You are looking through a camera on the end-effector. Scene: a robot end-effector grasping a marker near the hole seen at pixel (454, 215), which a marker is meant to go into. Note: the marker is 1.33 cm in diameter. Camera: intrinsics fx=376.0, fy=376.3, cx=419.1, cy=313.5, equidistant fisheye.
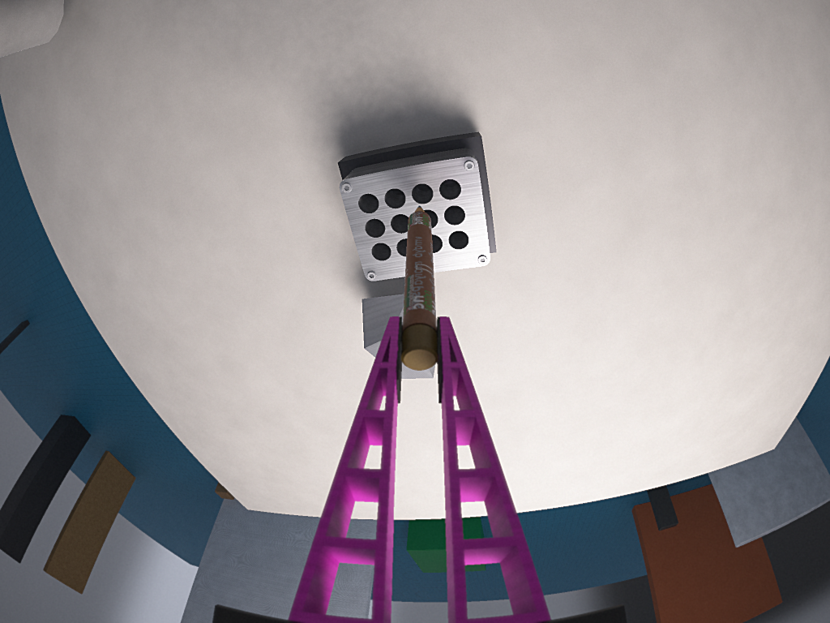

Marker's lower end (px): (419, 206)
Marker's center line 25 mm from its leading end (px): (419, 224)
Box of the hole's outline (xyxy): [444, 205, 465, 225]
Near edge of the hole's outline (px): (455, 205)
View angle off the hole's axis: 20 degrees
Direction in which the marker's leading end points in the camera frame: [0.00, -0.66, 0.75]
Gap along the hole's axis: 7.2 mm
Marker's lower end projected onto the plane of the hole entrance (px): (420, 202)
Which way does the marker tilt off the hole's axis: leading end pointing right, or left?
Left
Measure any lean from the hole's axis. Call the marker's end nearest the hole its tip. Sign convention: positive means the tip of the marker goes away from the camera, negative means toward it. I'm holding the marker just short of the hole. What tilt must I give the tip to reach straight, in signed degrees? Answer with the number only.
6
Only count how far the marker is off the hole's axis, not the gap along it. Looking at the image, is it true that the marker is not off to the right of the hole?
Yes
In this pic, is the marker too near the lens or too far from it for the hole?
Too near
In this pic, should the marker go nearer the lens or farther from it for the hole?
Farther
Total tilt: 7 degrees
